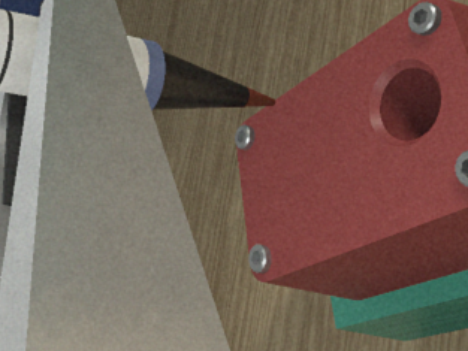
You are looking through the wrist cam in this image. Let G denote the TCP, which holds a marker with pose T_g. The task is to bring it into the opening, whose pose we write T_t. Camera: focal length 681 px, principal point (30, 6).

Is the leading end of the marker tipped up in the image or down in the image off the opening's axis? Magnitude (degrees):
3.7° up

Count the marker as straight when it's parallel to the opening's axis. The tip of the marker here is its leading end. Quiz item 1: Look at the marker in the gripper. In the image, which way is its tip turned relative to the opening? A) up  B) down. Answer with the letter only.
A

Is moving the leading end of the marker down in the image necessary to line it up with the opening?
no

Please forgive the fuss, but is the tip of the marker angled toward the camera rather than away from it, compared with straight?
No

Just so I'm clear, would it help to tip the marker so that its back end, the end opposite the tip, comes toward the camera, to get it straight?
No

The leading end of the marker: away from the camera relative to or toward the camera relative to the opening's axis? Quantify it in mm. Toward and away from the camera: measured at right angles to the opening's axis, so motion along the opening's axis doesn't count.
6.8 mm away

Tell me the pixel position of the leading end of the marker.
(273, 102)

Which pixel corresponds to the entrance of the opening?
(403, 102)

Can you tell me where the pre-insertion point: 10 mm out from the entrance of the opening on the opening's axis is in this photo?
(364, 91)

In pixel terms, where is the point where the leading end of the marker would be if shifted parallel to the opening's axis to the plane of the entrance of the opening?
(370, 128)
